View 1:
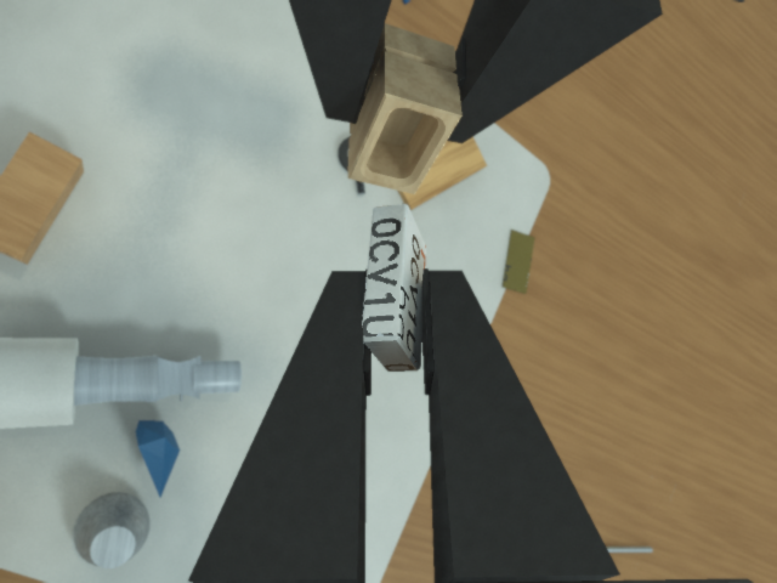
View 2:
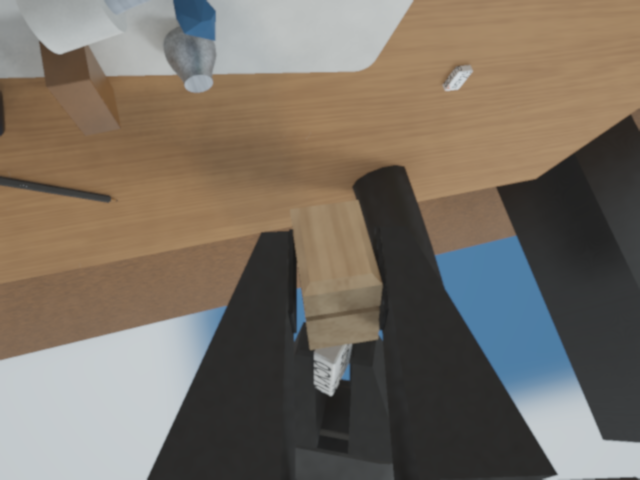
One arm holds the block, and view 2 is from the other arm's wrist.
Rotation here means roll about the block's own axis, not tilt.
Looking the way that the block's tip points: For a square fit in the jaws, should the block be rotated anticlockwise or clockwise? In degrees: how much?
17° clockwise

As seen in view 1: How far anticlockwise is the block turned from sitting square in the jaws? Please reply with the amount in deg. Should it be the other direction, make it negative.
17

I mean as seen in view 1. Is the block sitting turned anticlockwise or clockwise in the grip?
anticlockwise

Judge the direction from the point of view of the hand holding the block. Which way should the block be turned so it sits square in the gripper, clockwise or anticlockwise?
clockwise
